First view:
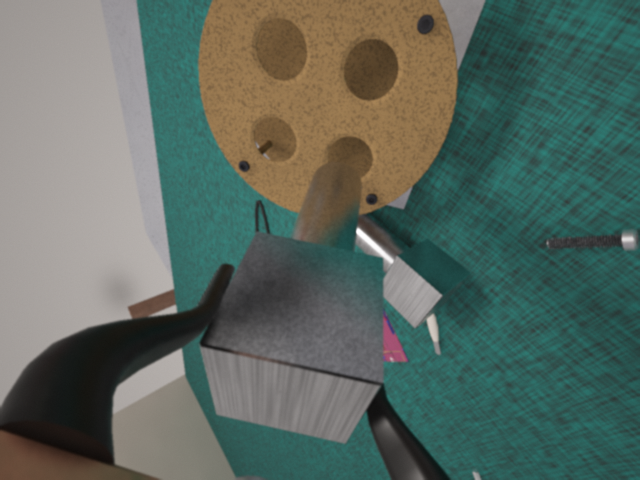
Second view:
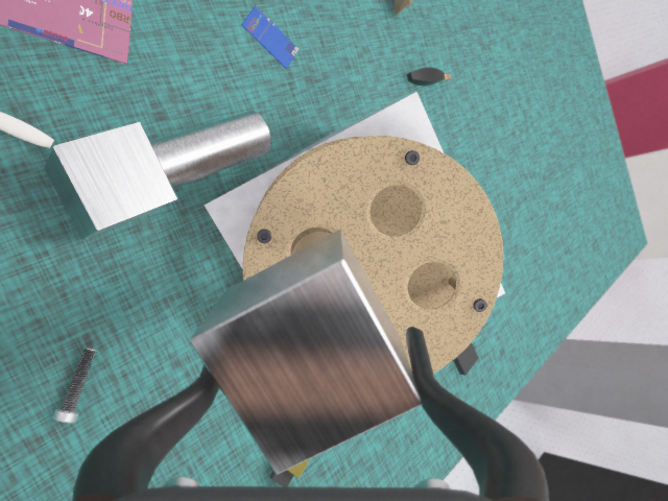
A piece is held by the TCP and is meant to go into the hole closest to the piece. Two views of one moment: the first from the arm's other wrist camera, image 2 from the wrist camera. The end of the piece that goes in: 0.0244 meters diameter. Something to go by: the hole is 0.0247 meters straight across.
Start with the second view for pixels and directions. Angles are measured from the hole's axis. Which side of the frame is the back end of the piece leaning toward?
Left

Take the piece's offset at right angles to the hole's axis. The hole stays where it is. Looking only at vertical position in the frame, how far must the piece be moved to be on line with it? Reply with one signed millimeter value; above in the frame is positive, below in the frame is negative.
-3.6 mm

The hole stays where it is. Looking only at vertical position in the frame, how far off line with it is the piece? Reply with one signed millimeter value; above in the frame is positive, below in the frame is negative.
+3.6 mm

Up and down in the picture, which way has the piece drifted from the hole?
Up
